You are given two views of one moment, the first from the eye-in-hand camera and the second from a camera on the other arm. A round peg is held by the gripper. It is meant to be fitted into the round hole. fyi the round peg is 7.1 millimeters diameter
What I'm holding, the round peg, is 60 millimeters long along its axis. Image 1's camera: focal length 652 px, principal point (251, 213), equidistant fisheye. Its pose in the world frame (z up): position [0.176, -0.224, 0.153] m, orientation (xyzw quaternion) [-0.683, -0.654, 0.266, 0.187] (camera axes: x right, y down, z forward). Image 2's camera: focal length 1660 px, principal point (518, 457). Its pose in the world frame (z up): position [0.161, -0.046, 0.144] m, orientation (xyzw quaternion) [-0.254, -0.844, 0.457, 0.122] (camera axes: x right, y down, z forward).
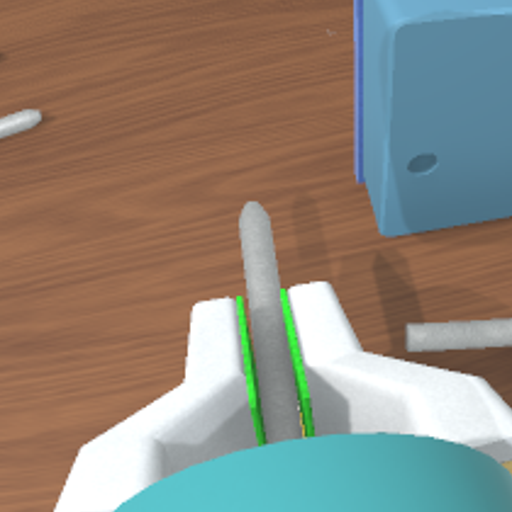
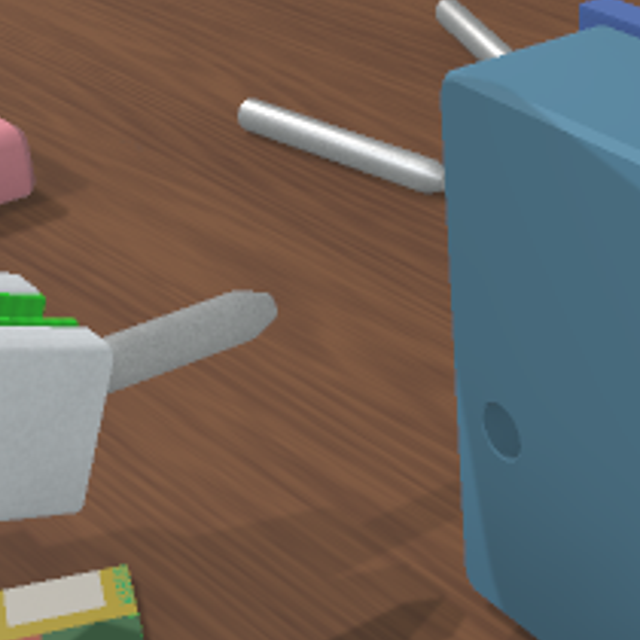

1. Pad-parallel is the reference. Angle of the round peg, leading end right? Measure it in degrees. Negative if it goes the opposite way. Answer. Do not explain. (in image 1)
2
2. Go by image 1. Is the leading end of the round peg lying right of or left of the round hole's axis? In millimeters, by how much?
42.3 mm left
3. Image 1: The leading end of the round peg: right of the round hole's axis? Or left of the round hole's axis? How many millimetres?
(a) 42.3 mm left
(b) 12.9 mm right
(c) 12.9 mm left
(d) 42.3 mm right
a
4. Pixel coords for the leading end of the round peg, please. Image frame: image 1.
(252, 206)
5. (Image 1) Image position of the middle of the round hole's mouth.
(423, 164)
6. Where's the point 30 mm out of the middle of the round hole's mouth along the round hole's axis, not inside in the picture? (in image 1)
(458, 264)
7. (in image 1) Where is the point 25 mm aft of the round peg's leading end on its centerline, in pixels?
(264, 297)
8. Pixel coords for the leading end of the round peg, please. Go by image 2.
(270, 305)
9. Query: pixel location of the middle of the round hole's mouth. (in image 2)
(500, 431)
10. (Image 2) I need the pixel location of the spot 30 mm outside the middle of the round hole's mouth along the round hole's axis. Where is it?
(296, 523)
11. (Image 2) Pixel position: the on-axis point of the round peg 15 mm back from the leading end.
(174, 340)
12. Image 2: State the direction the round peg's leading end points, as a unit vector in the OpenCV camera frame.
[0.78, -0.36, 0.51]
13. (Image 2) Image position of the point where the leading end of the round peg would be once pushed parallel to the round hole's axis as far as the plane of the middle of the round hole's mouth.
(311, 290)
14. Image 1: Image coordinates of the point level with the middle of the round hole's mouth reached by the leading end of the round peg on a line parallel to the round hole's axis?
(249, 184)
